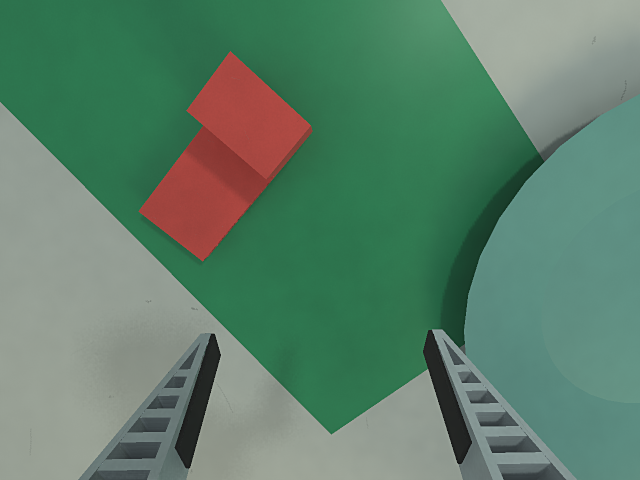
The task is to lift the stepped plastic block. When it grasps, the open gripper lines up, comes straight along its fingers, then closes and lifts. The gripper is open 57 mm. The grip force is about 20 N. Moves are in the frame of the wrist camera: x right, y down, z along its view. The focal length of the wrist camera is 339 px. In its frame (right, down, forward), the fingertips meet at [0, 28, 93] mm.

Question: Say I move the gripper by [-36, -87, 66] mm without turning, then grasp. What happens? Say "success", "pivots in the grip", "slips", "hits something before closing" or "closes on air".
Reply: hits something before closing
